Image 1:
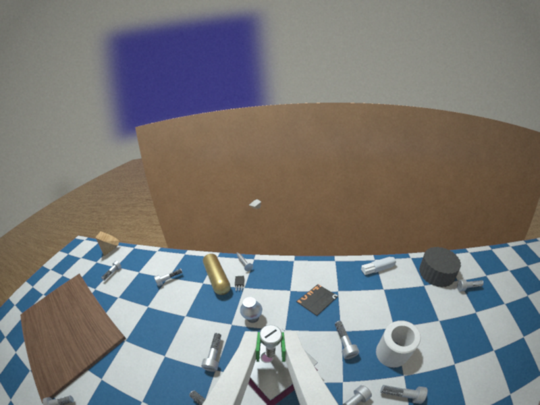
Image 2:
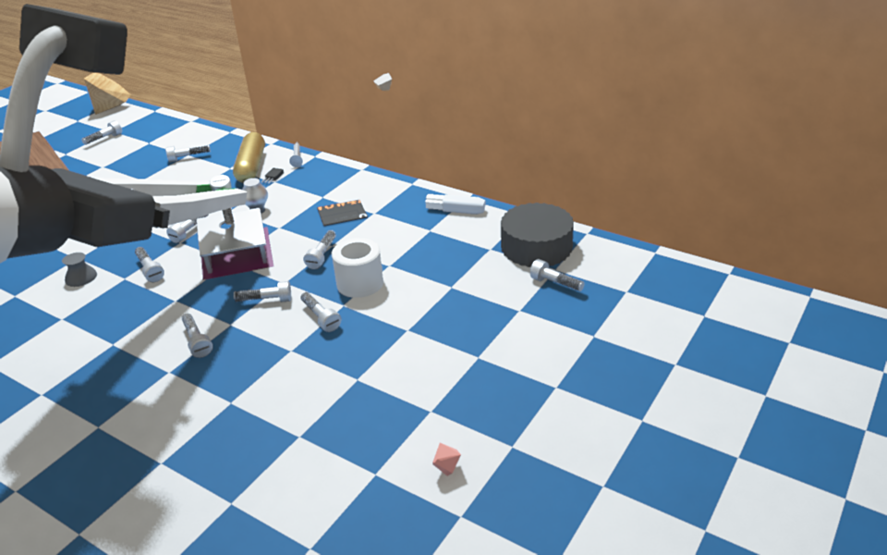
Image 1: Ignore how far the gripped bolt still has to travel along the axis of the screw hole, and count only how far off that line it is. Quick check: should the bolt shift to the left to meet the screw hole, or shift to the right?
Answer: It should shift to the left.
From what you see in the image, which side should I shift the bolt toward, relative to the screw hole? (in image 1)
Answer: The left
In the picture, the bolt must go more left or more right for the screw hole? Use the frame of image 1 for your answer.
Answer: More left
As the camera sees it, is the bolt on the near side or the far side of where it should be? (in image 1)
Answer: the far side
